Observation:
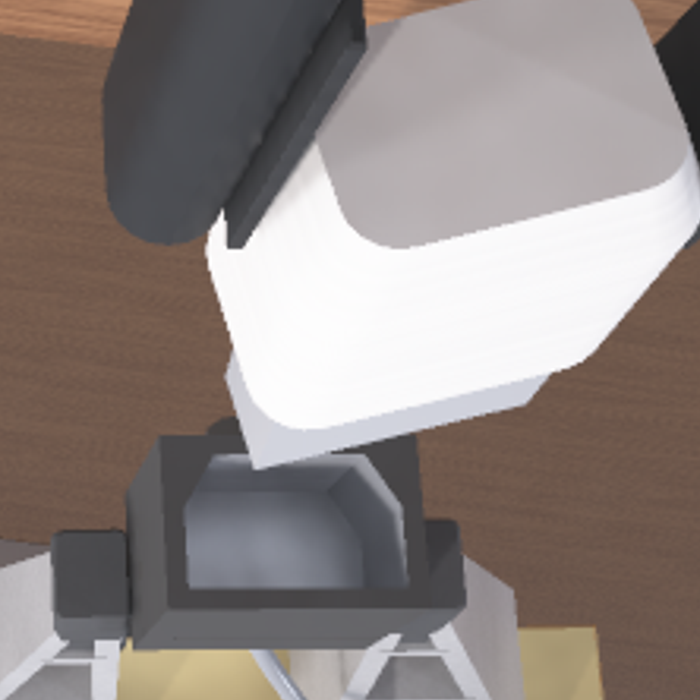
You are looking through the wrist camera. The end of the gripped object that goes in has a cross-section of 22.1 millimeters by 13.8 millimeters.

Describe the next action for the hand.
Swing the gripped object's rear end 5° right, pivoting on its tip. Turn it 13° clockwise, as seen from its rear end. Move the gripped object 5 mm right and 3 mm down in the image. Then guide it straight in.
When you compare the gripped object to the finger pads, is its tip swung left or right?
Right
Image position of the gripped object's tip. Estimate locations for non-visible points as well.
(362, 360)
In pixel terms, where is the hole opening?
(293, 520)
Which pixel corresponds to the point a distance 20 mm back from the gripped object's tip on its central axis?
(413, 260)
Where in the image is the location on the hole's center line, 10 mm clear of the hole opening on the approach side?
(317, 496)
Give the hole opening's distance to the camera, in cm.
19.4 cm
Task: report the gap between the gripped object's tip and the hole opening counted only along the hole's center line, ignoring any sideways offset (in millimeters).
44
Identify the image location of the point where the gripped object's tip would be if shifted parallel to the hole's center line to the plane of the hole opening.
(247, 496)
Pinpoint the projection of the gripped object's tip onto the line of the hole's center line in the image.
(422, 390)
